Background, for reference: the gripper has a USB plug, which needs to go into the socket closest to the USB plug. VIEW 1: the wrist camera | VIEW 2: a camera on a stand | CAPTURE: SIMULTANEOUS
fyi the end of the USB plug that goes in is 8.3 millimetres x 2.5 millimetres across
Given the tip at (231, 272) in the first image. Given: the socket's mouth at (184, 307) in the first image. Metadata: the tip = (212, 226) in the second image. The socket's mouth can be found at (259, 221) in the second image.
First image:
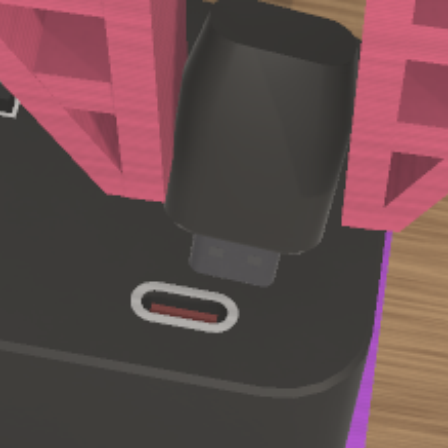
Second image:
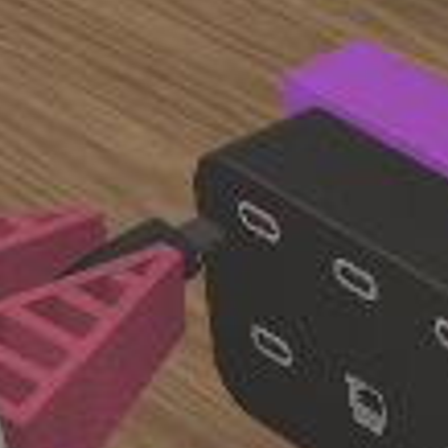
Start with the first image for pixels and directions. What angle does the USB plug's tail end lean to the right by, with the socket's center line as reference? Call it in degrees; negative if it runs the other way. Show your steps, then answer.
Tip at (231, 272)
20 mm back along its center line: (268, 103)
If it were straight, that would be at (247, 117)
The difference has a component of 20.2 px to the right
At about 11.81 px/mm, that's 20.2 / 11.81 = 1.7 mm
Its tail end leans asin(1.7 / 20) = 5° that way, so its tip points to the left
Final answer: 5

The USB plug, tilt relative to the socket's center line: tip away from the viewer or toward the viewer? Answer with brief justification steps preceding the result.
If it were straight, the USB plug would be seen about 40° from end-on
It's seen about 46° from end-on
Its tail end leans 46 - 40 = 6° away from the viewer, so its tip points toward the viewer
Final answer: toward

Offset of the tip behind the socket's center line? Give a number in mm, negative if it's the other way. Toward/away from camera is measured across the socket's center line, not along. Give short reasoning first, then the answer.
The first image: tip at (231, 272), socket at (184, 307)
The second image: tip at (212, 226), socket at (259, 221)
Let g be the gap along the axis, d the offset away from the first image's camera, and s the offset to the right in the first image
s ≈ 4.3 mm
In the first image it looks 3.7 mm out along the axis: 0.62 g + 0.78 d - 0.02 s = 3.7
In the second image it looks -2.5 mm across the axis (down is positive): 0.86 d - 0.51 s = -2.5
Solving: g = 6.6 mm, d = -0.4 mm
Final answer: -0.4
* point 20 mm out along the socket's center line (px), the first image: (193, 162)
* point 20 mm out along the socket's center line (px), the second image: (162, 266)
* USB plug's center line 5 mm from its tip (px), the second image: (187, 239)
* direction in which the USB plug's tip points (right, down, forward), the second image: [0.83, -0.44, 0.35]
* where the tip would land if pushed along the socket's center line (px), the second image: (243, 212)
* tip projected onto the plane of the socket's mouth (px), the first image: (227, 314)
